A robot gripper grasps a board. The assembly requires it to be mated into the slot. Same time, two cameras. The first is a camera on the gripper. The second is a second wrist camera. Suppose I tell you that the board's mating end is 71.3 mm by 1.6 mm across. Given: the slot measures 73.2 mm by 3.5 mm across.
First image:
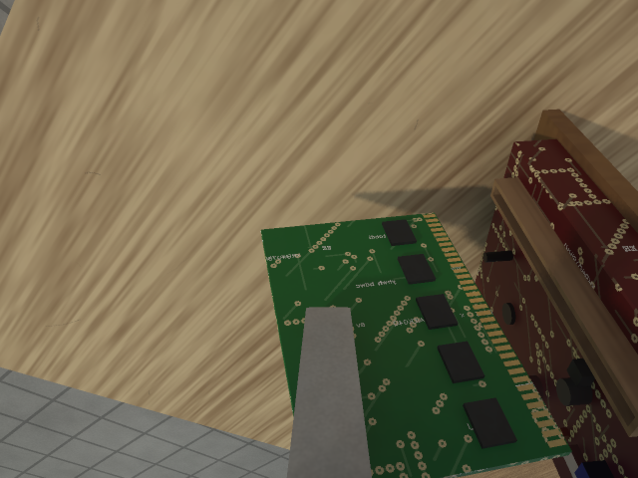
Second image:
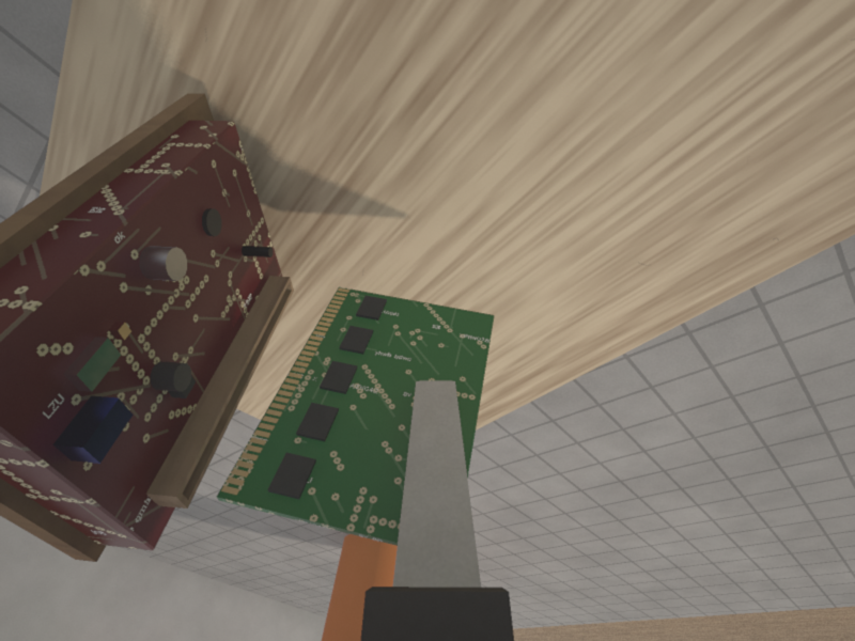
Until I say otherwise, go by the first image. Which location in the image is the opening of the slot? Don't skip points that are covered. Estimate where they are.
(547, 279)
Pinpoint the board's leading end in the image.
(488, 308)
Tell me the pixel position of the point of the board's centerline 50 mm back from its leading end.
(282, 337)
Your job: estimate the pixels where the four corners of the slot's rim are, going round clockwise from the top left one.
(495, 185), (635, 417), (627, 426), (492, 195)
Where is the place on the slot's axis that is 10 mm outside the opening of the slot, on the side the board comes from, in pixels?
(506, 283)
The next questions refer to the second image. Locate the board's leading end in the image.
(290, 371)
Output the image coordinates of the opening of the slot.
(248, 370)
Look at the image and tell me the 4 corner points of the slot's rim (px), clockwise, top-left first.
(289, 282), (291, 290), (188, 500), (182, 493)
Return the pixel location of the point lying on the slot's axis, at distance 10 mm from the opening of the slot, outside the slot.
(283, 372)
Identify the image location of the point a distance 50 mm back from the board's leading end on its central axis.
(476, 410)
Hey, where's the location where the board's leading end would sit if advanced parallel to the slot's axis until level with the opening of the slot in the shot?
(238, 367)
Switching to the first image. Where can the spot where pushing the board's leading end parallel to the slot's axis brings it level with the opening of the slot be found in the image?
(546, 303)
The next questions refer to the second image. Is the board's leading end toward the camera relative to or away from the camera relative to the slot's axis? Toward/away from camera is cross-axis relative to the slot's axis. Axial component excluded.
Toward
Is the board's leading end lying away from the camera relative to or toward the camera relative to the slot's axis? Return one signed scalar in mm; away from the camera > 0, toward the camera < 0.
-6.0
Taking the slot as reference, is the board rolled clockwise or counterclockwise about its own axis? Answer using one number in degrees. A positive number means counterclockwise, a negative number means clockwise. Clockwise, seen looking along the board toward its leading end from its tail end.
-1
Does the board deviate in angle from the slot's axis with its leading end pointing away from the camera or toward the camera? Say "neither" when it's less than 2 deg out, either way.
neither
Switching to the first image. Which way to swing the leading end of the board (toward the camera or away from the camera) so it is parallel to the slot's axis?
Toward
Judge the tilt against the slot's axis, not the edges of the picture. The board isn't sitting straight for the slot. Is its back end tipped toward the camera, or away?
Toward
